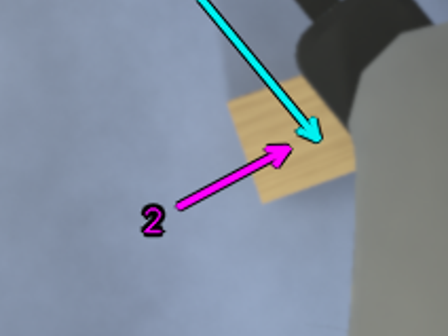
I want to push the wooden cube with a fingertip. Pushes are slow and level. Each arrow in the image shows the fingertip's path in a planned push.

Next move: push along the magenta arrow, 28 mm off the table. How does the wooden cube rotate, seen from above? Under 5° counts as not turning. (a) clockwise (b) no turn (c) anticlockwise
c
